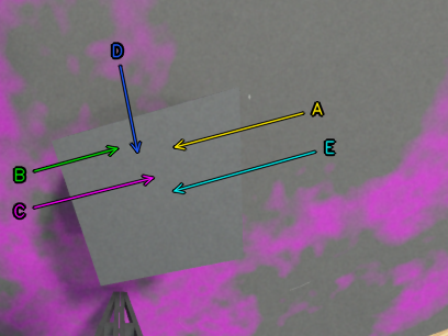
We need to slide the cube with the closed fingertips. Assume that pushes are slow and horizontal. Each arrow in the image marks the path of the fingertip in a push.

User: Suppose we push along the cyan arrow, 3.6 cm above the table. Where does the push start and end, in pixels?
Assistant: From [315, 151] to [174, 190]

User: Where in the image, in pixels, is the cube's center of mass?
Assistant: [149, 186]

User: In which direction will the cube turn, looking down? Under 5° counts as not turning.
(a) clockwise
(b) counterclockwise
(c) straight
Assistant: c
